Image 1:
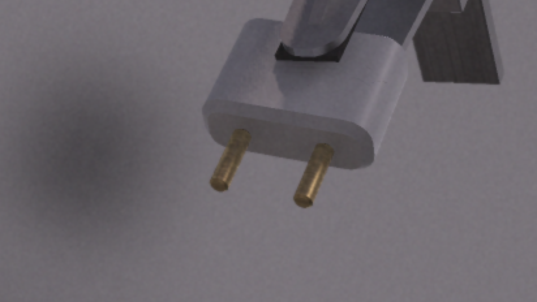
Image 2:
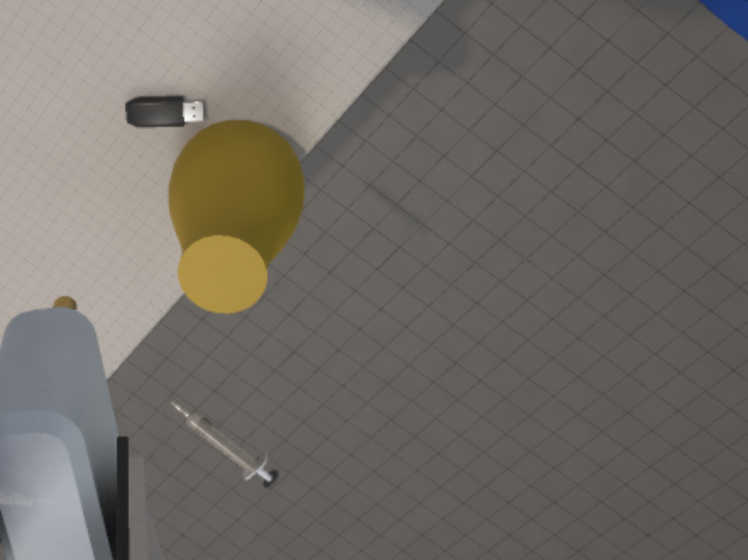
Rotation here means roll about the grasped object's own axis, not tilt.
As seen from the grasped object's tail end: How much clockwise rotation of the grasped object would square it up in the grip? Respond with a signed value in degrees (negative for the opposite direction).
10
